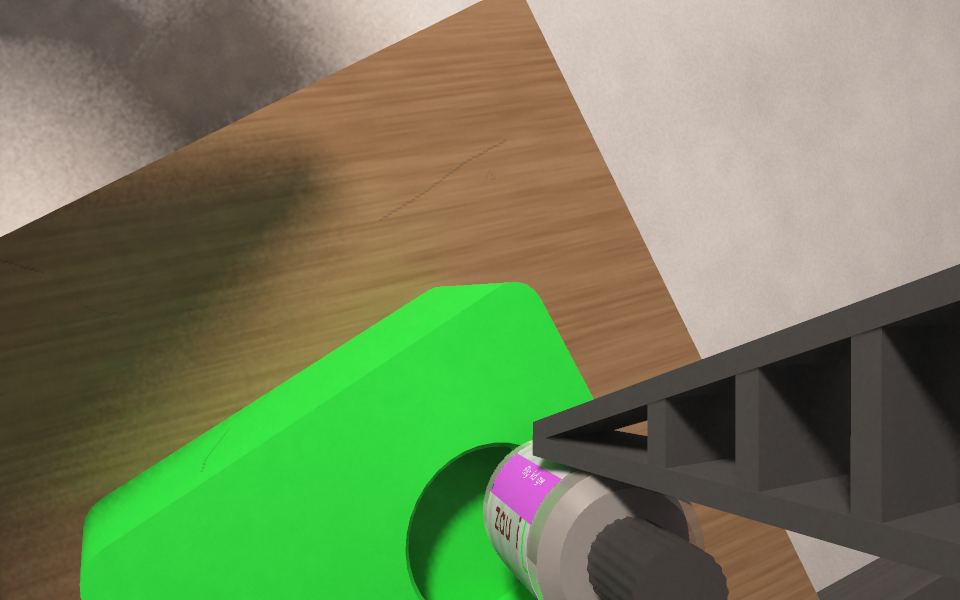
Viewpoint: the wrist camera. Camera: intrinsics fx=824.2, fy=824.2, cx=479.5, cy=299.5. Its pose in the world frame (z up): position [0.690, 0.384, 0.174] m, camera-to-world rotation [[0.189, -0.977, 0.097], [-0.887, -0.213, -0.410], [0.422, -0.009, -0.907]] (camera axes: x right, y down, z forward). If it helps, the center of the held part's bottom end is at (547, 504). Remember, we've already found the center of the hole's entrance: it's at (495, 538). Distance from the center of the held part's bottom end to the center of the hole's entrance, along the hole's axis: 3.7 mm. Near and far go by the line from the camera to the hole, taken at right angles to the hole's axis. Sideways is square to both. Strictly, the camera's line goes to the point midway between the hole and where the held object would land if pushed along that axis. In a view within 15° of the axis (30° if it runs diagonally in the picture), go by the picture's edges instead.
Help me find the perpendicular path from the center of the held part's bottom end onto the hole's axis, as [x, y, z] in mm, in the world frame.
[-6.3, 5.4, 0.0]

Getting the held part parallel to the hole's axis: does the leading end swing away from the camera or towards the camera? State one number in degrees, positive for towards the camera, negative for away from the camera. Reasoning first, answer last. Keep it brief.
Leading end at (547, 504)
30 mm back along its center line: (632, 564)
If it were straight, that would be at (681, 562)
The difference has a component of 40.3 px towards the camera
At about 7.29 px/mm, that's 40.3 / 7.29 = 5.5 mm
Its rear end leans asin(5.5 / 30) = 11° that way, so its leading end points away from the camera
So: 11

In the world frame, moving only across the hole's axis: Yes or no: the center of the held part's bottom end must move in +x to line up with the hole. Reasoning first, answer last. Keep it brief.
Move down in the image ≈ 7.6 mm, along [-0.96, 0.29, 0.00]
Move away from the camera ≈ -3.4 mm, along [-0.29, -0.96, 0.00]
x: 7.6 × -0.96 + -3.4 × -0.29 = -6.3 mm
So: no

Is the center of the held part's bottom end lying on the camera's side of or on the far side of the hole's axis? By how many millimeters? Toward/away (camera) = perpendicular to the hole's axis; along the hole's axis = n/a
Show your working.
Leading end at (547, 504), hole at (495, 538)
Gap along the axis ≈ 3.7 mm
Pushed straight in, it lands at (535, 499)
Its miss has a component of 20.0 px away from the camera
Scale that way ≈ 5.92 px/mm
Offset = 20.0 / 5.92 = 3.4 mm
So: 3.4 mm to the far side

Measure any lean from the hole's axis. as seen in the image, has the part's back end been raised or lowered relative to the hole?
it's been lowered.

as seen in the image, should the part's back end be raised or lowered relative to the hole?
it should be raised.

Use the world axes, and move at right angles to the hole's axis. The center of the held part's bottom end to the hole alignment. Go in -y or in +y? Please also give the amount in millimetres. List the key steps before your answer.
Move down in the image ≈ 7.6 mm, along [-0.96, 0.29, 0.00]
Move away from the camera ≈ -3.4 mm, along [-0.29, -0.96, 0.00]
y: 7.6 × 0.29 + -3.4 × -0.96 = 5.5 mm
So: 5.5 mm +y

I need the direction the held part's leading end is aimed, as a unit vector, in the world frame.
[0.03, -0.20, -0.98]

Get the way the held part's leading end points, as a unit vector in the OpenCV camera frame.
[-0.23, 0.02, 0.97]
